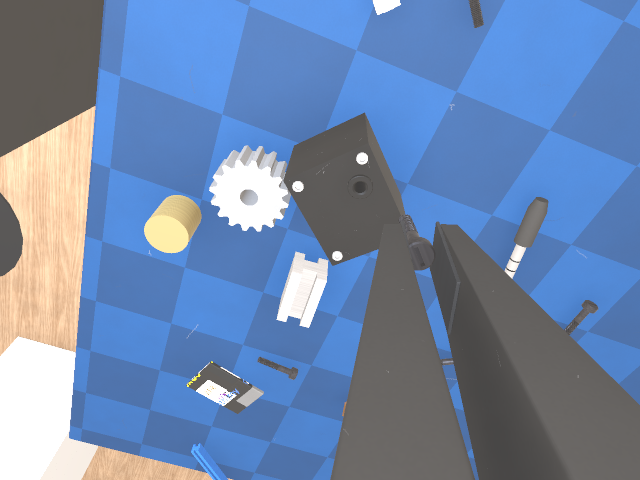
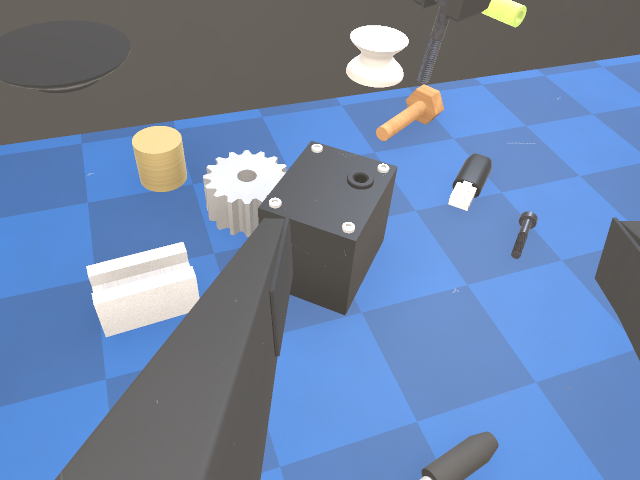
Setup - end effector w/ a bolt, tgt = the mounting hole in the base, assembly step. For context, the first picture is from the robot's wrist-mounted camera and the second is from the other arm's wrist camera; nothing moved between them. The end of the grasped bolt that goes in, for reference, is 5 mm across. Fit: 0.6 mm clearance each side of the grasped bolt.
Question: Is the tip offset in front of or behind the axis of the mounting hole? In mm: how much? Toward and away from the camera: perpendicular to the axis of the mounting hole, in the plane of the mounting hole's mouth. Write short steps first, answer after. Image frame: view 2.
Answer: View 2: tip at (422, 82), mounting hole at (360, 177)
View 1: tip at (405, 220), mounting hole at (360, 187)
Let g be the gap along the axis, d the offset away from view 2's camera, and s the offset to the right in view 2
s ≈ 18.8 mm
In view 2 it looks 39.7 mm out along the axis: 0.79 g + 0.62 d - 0.03 s = 39.7
In view 1 it looks 12.9 mm out along the axis: 0.43 g - 0.75 d - 0.5 s = 12.9
Solving: g = 51.2 mm, d = -0.4 mm
=> in front, 0.4 mm

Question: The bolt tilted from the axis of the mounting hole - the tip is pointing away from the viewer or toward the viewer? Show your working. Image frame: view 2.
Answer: If it were straight, the bolt would be seen about 62° from end-on
It's seen about 71° from end-on
Its back end leans 71 - 62 = 9° away from the viewer, so its tip points toward the viewer
=> toward

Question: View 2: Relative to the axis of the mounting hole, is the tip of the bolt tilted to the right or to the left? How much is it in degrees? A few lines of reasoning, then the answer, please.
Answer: Tip at (422, 82)
20 mm back along its center line: (438, 30)
If it were straight, that would be at (432, 32)
The difference has a component of 6.5 px to the right
At about 2.75 px/mm, that's 6.5 / 2.75 = 2.4 mm
Its back end leans asin(2.4 / 20) = 7° that way, so its tip points to the left
=> left, 7°

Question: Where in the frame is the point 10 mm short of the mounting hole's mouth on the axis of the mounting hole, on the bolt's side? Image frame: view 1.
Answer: (360, 197)

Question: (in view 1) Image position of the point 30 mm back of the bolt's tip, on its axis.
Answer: (417, 251)

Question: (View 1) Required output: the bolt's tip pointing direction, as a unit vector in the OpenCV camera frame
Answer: [0.06, -0.36, 0.93]

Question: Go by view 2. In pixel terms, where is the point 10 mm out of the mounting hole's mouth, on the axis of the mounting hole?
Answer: (363, 160)

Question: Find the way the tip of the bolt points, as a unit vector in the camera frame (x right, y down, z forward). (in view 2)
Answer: [-0.20, 0.78, 0.60]

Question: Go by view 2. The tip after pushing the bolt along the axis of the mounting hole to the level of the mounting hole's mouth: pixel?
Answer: (401, 184)

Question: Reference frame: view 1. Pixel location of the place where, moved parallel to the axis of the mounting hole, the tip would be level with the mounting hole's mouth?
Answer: (392, 166)

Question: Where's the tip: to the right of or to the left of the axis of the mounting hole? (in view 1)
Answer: right
